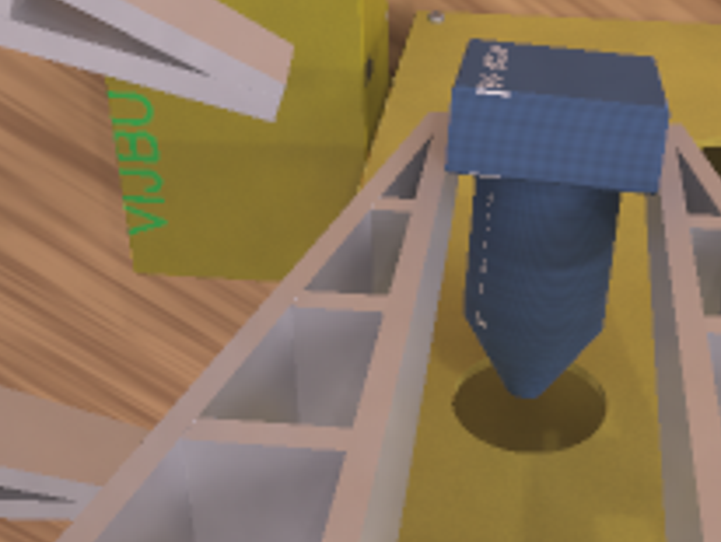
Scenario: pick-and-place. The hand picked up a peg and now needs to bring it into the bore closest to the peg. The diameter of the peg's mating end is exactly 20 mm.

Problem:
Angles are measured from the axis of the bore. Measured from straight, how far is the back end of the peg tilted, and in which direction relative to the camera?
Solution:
10°, away from the camera

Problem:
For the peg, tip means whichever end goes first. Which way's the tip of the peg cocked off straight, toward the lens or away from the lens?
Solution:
Toward

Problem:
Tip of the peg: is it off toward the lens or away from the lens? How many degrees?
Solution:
Toward the lens, 10°

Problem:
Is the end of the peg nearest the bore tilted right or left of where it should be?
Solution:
left
